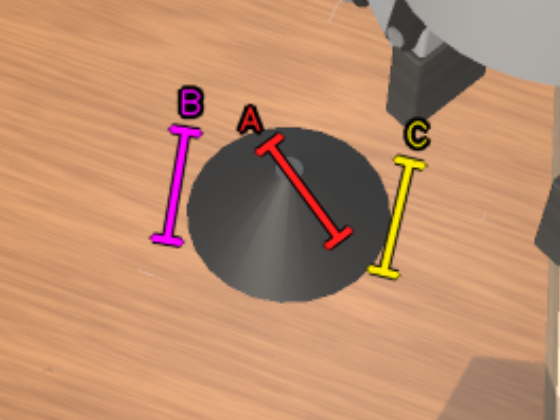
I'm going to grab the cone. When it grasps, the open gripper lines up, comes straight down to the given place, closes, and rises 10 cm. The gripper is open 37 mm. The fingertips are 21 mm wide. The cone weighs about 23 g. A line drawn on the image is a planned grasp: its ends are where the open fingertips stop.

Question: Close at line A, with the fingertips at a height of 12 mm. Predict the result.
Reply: It slips out of the fingers as they lift.
